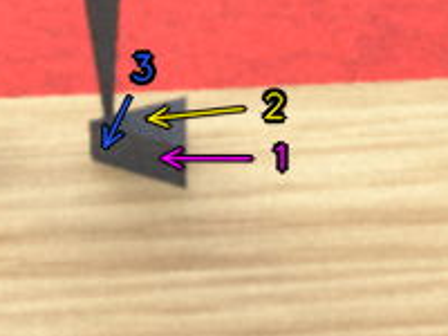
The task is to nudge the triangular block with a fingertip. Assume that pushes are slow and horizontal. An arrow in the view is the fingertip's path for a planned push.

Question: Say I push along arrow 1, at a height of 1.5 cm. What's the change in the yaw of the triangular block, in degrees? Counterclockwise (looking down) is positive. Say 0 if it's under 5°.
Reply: -22
